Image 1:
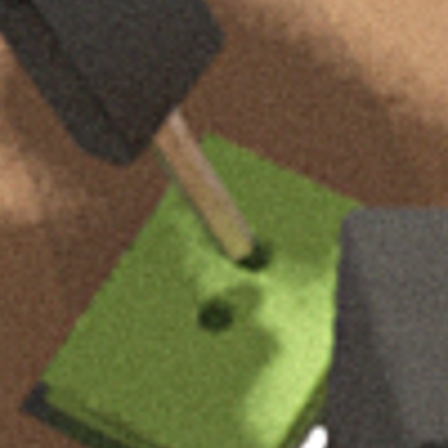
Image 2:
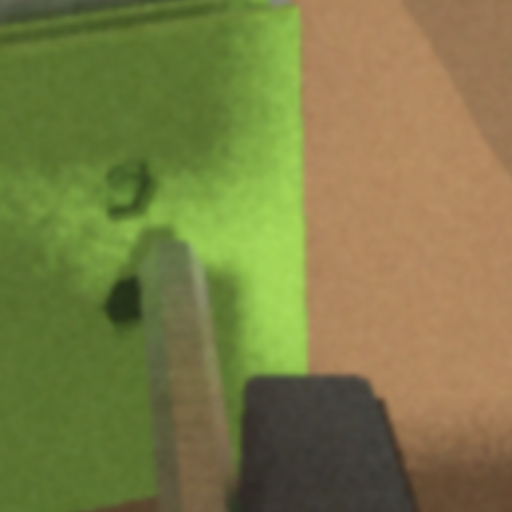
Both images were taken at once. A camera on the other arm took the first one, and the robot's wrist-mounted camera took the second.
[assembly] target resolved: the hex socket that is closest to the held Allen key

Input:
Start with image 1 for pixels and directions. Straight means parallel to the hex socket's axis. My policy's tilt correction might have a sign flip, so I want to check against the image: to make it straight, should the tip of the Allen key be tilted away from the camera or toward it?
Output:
The tip should be tilted away from the camera.

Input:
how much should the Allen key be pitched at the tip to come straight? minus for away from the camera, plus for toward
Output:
-11°

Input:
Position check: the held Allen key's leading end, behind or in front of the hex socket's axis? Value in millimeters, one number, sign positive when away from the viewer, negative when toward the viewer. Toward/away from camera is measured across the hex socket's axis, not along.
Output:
-2.8

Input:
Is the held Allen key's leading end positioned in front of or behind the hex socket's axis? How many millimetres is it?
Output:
2.8 mm in front

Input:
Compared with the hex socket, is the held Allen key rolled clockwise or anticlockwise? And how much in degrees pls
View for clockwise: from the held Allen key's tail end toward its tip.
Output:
4° clockwise
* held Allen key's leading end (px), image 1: (236, 246)
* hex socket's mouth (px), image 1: (253, 255)
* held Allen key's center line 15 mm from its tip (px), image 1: (190, 174)
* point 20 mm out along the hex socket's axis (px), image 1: (245, 177)
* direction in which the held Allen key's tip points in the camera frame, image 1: [0.43, 0.65, 0.63]
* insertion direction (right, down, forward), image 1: [0.13, 0.56, 0.81]
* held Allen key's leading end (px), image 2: (171, 265)
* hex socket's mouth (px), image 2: (129, 193)
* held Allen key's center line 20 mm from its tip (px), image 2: (184, 378)
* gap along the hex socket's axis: 8.2 mm
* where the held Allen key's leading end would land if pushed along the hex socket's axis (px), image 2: (131, 232)
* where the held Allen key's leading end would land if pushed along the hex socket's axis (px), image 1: (240, 275)
